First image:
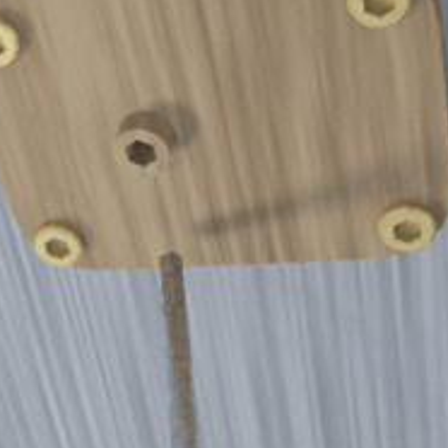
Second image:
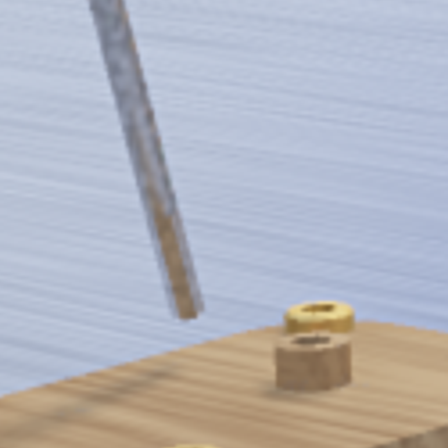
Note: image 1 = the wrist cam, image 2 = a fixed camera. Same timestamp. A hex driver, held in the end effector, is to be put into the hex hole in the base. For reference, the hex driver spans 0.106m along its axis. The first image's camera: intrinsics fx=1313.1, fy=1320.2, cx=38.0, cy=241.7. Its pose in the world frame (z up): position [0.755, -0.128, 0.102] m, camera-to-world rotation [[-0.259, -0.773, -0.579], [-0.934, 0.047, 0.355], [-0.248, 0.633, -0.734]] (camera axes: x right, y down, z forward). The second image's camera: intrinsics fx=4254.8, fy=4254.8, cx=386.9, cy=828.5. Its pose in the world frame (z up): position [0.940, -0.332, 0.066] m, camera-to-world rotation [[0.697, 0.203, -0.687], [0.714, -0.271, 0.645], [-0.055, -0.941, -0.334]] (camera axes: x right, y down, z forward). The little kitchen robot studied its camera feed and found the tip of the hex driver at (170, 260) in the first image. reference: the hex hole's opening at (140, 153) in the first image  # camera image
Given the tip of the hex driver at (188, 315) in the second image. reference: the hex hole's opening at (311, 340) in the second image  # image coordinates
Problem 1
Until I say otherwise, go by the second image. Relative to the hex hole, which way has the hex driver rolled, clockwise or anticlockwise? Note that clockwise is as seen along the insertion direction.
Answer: Clockwise
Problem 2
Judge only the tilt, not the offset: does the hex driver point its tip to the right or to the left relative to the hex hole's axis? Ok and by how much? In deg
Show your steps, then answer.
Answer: Tip at (188, 315)
20 mm back along its center line: (134, 106)
If it were straight, that would be at (172, 92)
The difference has a component of 39.3 px to the left
At about 11.41 px/mm, that's 39.3 / 11.41 = 3.4 mm
Its back end leans asin(3.4 / 20) = 10° that way, so its tip points to the right
=> 10 degrees right
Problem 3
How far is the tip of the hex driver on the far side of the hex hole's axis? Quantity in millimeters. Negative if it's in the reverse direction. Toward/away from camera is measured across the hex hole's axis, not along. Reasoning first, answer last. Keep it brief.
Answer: The second image: tip at (188, 315), hex hole at (311, 340)
The first image: tip at (170, 260), hex hole at (140, 153)
Let g be the gap along the axis, d the offset away from the second image's camera, and s the offset to the right in the second image
s ≈ -10.7 mm
In the second image it looks 3.0 mm out along the axis: 0.97 g + 0.22 d = 3.0
In the first image it looks 11.2 mm out along the axis: 0.61 g + 0.77 d - 0.2 s = 11.2
Solving: g = 0.5 mm, d = 11.4 mm
=> +11.4
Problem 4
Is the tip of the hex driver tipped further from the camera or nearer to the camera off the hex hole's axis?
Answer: Further
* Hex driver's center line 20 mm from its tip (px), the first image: (179, 375)
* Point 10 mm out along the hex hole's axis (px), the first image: (123, 207)
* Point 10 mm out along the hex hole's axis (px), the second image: (304, 227)
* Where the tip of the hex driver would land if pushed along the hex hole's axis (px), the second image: (189, 319)
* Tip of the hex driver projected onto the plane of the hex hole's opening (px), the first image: (171, 258)
